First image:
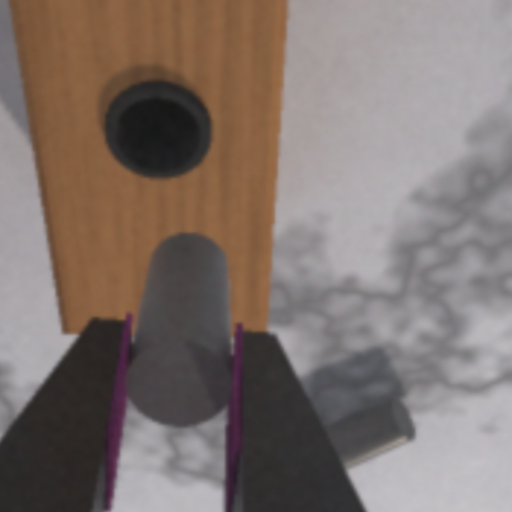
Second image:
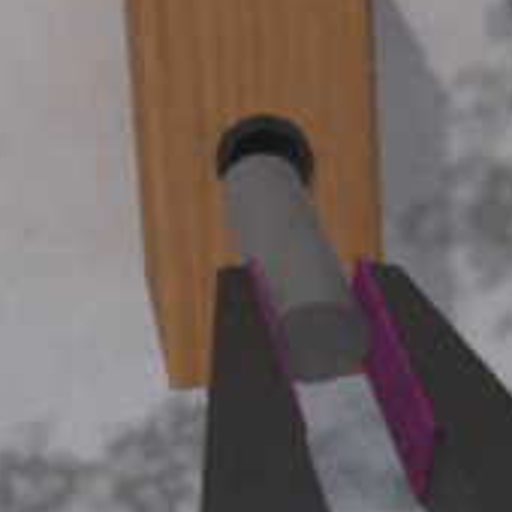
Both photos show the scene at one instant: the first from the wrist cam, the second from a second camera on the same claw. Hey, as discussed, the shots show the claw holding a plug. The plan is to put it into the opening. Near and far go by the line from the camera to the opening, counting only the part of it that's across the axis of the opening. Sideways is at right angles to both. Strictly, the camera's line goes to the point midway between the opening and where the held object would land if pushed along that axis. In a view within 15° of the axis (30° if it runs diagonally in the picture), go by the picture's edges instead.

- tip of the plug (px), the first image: (188,268)
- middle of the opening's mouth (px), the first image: (157,136)
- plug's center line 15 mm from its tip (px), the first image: (183,329)
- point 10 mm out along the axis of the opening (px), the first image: (153,180)
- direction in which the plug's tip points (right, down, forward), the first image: [0.05, -0.67, 0.74]
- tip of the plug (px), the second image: (260,186)
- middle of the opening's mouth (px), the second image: (265,165)
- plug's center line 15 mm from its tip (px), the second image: (289,266)
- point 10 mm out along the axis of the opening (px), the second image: (282,197)
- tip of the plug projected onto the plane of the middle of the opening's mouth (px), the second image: (230,124)
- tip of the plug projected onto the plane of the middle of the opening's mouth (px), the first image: (194,178)
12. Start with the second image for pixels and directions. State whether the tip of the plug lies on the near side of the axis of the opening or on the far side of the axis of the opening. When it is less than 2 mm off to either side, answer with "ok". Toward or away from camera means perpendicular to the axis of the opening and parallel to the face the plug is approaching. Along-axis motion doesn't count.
near side
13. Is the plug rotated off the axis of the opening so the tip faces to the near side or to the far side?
near side
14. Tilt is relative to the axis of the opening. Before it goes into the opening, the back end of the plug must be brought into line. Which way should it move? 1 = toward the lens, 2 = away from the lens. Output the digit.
1
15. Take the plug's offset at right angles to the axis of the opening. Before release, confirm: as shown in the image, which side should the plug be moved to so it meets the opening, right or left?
Right
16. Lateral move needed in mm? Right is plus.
2.1 mm
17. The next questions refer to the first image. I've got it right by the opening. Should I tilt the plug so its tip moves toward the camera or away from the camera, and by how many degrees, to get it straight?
Tip toward the camera, 12°
